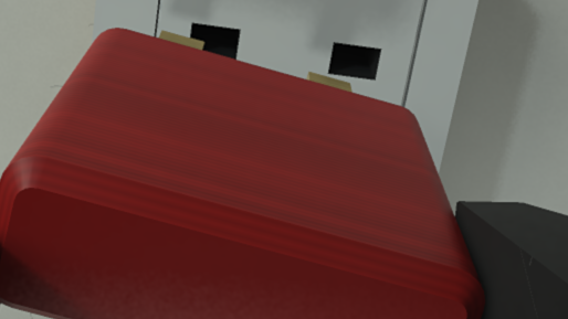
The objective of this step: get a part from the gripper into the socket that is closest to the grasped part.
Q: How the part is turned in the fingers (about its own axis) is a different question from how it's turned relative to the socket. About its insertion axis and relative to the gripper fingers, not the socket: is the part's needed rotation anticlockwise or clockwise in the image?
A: anticlockwise
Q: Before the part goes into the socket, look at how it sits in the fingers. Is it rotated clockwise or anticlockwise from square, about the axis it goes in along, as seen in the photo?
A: It's rotated clockwise from square.
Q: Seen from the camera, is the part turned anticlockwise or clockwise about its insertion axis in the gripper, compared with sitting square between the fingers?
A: Clockwise
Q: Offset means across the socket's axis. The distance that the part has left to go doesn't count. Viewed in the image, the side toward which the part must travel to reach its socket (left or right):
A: Right
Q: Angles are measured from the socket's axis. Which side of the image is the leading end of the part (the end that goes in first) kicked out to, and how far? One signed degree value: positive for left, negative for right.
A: -2°
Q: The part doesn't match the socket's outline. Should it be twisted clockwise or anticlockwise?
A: anticlockwise
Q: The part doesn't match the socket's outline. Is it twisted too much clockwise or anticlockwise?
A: clockwise
